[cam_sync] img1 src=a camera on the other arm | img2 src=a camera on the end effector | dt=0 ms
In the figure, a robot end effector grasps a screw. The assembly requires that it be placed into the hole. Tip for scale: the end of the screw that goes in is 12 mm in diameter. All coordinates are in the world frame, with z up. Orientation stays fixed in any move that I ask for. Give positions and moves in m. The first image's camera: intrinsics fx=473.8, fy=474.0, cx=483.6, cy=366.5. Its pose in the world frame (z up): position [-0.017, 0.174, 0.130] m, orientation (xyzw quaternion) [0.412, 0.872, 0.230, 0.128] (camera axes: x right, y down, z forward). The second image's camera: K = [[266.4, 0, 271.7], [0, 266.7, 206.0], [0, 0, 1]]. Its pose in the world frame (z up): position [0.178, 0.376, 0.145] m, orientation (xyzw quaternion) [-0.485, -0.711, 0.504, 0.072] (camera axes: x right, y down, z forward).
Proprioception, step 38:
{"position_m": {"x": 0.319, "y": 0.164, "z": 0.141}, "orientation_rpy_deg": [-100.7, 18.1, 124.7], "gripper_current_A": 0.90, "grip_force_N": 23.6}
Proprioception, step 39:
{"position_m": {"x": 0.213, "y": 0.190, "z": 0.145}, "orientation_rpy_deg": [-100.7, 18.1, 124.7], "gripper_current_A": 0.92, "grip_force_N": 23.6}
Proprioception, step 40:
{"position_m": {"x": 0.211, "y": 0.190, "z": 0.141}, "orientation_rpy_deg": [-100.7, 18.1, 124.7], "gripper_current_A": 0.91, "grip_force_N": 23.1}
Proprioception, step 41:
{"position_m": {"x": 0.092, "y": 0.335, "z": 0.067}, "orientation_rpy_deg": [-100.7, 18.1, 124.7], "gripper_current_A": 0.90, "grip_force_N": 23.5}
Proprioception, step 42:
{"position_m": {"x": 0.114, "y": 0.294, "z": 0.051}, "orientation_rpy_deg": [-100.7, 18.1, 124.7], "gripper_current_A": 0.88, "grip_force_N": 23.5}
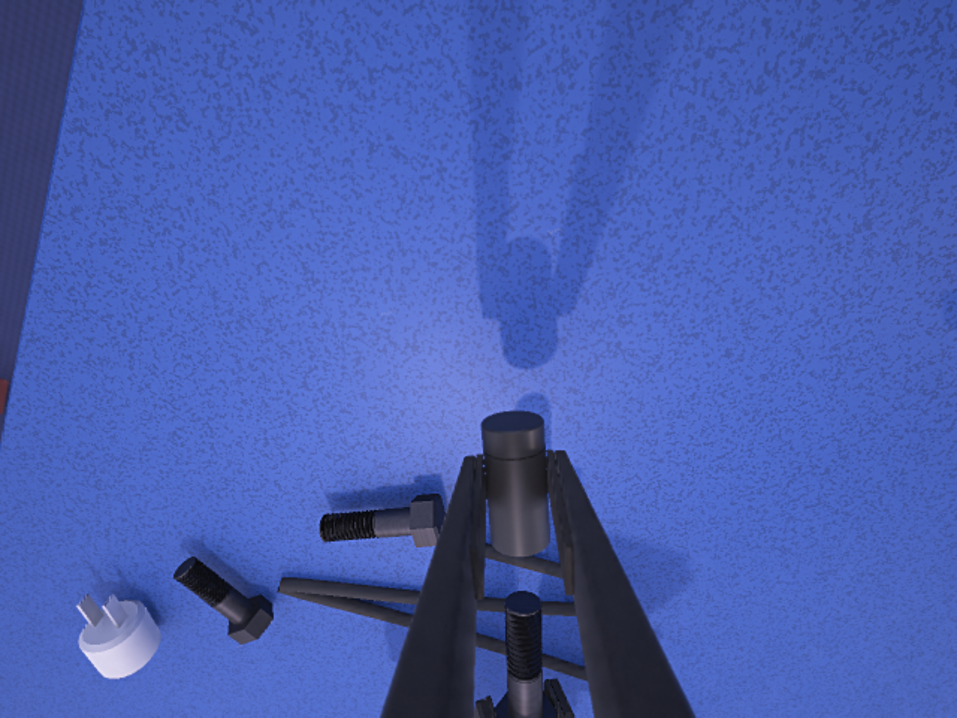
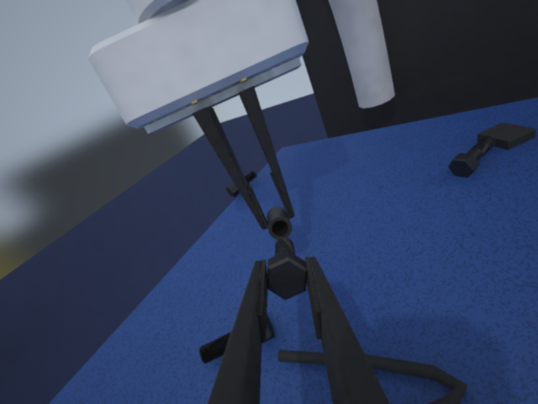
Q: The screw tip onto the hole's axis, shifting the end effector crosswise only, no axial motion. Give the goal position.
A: {"x": 0.113, "y": 0.294, "z": 0.055}

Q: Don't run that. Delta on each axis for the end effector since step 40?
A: {"x": -0.097, "y": 0.104, "z": -0.090}

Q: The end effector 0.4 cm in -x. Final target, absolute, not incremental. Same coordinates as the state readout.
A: {"x": 0.110, "y": 0.294, "z": 0.051}
